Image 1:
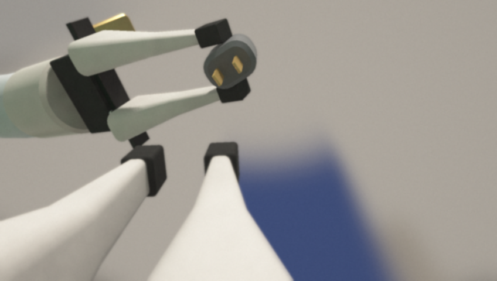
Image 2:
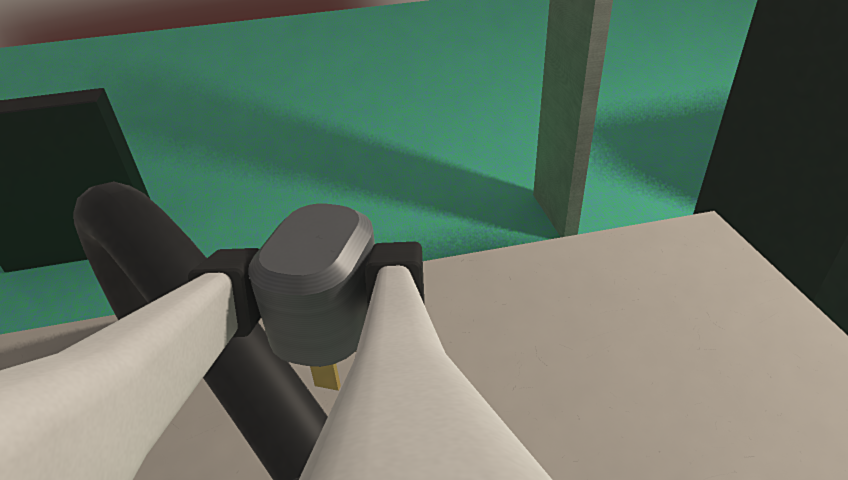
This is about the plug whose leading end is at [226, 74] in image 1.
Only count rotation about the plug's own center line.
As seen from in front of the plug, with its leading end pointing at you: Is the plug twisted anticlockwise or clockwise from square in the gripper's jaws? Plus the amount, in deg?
15.5° anticlockwise
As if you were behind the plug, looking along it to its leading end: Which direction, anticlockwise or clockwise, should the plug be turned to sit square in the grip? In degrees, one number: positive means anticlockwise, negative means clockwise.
15.5
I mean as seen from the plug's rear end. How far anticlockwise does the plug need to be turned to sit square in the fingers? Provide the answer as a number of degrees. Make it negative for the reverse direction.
15.5
